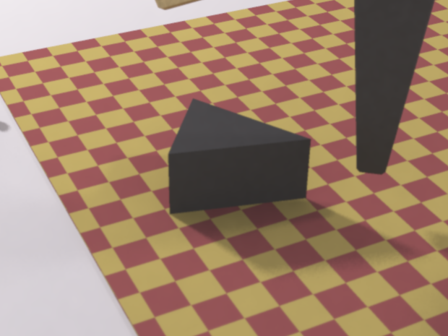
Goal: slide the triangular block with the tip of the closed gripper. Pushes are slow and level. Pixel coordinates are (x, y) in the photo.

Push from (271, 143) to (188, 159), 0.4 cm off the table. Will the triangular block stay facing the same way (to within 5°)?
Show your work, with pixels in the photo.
In the photo, it goes mostly left.
The center of mass is at (223, 159). Projected to the push's height, it's at (222, 179).
The push's line passes above the center of mass.
Pushing left, above the center of mass, turns it counterclockwise.
Answer: No.
